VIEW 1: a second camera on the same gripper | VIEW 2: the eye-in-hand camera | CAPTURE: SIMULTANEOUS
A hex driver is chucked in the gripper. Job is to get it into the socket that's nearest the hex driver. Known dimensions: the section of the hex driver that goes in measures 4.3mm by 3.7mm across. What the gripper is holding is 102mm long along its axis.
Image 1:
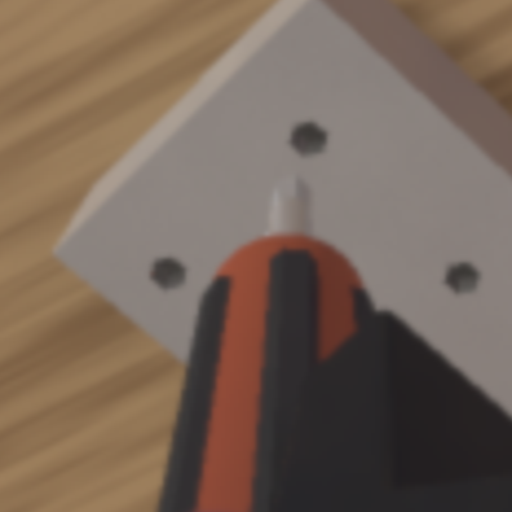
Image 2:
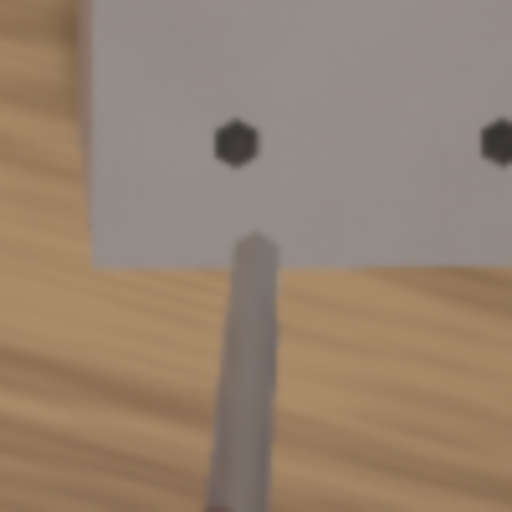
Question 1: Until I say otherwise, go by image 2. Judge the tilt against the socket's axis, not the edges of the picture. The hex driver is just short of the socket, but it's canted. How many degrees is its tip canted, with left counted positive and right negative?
-11°
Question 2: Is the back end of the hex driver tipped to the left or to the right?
left
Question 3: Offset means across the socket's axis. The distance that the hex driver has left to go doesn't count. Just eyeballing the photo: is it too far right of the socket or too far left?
It's too far left.
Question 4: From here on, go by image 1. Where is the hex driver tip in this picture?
[291, 193]
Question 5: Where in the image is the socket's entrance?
[308, 139]
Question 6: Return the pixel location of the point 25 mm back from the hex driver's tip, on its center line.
[289, 258]
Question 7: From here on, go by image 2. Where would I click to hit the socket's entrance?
[236, 143]
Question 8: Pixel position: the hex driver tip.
[257, 254]
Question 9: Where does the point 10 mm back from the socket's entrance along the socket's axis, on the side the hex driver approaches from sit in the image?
[251, 198]
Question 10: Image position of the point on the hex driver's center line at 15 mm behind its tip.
[248, 363]
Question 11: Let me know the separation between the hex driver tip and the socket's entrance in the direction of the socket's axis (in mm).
18.6 mm
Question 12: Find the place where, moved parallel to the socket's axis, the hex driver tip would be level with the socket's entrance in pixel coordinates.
[228, 146]
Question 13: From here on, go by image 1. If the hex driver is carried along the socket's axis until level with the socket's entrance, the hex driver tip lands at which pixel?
[311, 133]
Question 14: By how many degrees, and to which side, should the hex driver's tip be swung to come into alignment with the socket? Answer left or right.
4 degrees, right
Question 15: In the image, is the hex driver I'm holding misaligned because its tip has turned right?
No
